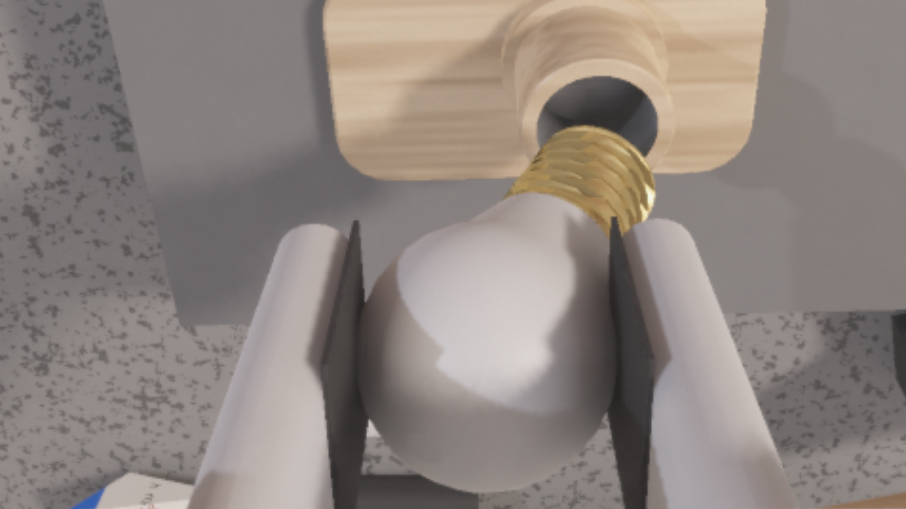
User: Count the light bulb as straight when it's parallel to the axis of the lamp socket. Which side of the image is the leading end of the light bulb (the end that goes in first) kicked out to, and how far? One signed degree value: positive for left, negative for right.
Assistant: -26°
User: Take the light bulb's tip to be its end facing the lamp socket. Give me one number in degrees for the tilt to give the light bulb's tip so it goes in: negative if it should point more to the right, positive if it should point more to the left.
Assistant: +26°
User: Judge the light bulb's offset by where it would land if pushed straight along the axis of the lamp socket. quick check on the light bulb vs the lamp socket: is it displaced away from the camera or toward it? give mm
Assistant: away from the camera, 1 mm
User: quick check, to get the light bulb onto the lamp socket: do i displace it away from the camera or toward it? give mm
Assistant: toward the camera, 1 mm
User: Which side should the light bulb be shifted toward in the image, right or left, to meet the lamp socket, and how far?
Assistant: Right, 1 mm
